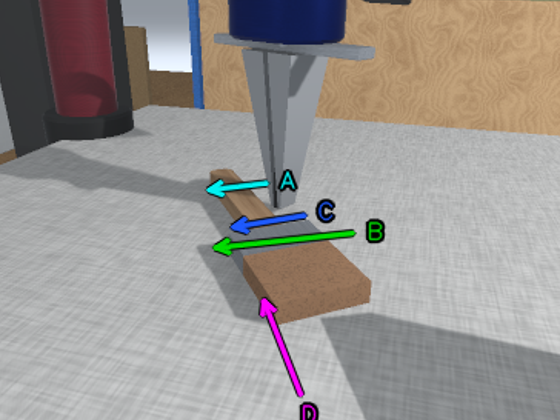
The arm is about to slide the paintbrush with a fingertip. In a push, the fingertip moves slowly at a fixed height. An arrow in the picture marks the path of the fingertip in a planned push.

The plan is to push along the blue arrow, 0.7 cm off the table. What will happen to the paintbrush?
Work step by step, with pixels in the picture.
The push goes from [304, 215] to [233, 227].
In the picture, it goes mostly left.
The center of mass is at [270, 237].
The push's line passes above the center of mass.
Pushing left, above the center of mass, turns it counterclockwise.
Answer: It slides, and turns counterclockwise by about 25° (seen from above).
